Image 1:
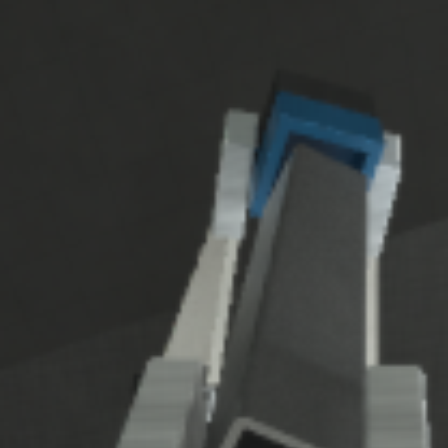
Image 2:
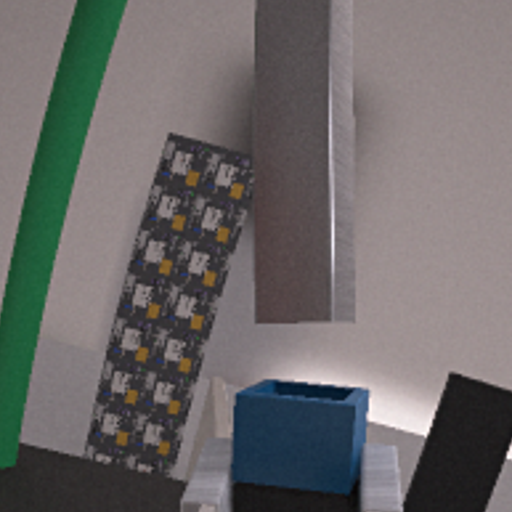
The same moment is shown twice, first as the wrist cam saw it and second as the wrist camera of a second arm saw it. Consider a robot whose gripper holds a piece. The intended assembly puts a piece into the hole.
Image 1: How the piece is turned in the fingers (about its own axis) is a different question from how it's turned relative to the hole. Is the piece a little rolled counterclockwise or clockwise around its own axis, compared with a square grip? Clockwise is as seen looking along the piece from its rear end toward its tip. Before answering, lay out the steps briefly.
Across its tip, its midline runs from [279, 177] to [352, 212]
Square in the fingers, that would run from [275, 193] to [356, 196]
So it's rolled about 25° clockwise
So: Clockwise
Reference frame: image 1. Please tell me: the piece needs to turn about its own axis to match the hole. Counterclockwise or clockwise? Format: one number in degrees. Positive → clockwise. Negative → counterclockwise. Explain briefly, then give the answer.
Across its tip, its midline runs from [279, 177] to [352, 212]
Matched to the hole, that would run from [276, 182] to [354, 206]
So it's rolled about 9° clockwise
So: -9
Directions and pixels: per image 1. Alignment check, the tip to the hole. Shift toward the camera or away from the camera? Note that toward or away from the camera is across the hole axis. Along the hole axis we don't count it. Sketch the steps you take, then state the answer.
Image 1: tip at [315, 194], hole at [316, 179]
Image 2: tip at [306, 322], hole at [306, 390]
Let g be the gap along the axis, d the offset away from image 1's camera, and s the offset to the right in image 1
s ≈ -0.7 mm
In image 1 it looks 3.7 mm out along the axis: 0.36 g + 0.93 d = 3.7
In image 2 it looks 16.7 mm out along the axis: 0.99 g - 0.14 d + 0.03 s = 16.7
Solving: g = 16.5 mm, d = -2.4 mm
So: Away
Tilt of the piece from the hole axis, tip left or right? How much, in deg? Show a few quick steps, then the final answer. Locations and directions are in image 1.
Tip at [315, 194]
50 mm back along its center line: [304, 270]
If it were straight, that would be at [327, 285]
The difference has a component of 20.2 px left
At about 4.84 px/mm, that's 20.2 / 4.84 = 4.2 mm
Its rear end leans asin(4.2 / 50) = 5° that way, so its tip points right
So: Right, 5 degrees
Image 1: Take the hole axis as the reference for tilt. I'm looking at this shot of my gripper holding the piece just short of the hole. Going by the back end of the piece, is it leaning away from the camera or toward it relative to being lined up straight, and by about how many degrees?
Toward the camera, 4°
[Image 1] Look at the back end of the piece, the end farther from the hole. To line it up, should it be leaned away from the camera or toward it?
Away
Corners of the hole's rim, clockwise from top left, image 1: [289, 131], [368, 153], [343, 226], [265, 205]
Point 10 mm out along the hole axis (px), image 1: [318, 193]
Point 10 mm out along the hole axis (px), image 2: [309, 350]
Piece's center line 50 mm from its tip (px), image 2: [304, 125]
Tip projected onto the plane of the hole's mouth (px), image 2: [301, 388]
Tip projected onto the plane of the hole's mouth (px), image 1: [312, 170]
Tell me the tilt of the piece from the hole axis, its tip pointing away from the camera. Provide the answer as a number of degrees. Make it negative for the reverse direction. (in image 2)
-3
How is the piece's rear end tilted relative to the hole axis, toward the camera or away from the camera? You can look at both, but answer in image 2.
Away
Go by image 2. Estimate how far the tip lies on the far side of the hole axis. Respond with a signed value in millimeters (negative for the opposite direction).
+2.3
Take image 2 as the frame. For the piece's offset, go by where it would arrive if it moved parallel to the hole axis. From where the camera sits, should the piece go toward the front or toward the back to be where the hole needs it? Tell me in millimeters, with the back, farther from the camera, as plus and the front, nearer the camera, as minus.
-2.3 mm
